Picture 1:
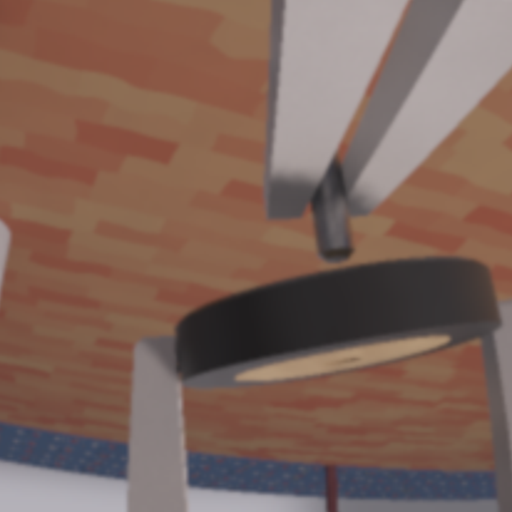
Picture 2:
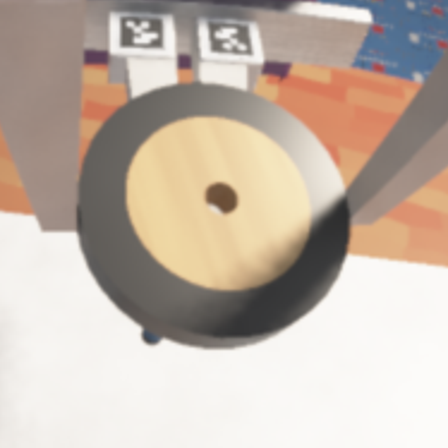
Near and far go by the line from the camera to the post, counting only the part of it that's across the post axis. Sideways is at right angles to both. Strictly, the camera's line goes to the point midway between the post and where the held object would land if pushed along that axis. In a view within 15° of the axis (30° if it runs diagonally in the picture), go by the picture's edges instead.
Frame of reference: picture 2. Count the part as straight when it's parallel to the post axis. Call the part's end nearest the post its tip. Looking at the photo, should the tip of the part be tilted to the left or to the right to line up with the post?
To the right.
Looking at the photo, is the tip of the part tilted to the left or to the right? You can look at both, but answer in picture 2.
To the left.
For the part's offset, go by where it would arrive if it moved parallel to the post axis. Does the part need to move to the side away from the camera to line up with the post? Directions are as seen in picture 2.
Yes
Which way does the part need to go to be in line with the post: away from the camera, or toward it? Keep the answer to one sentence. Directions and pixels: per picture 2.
It needs to go away from the camera.
